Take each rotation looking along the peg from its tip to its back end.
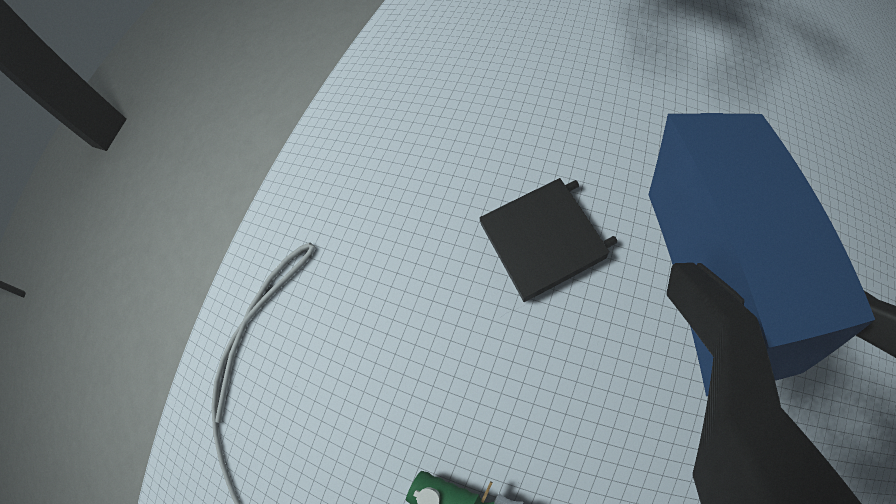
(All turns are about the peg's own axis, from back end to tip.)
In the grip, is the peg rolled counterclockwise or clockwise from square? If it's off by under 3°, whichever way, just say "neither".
clockwise
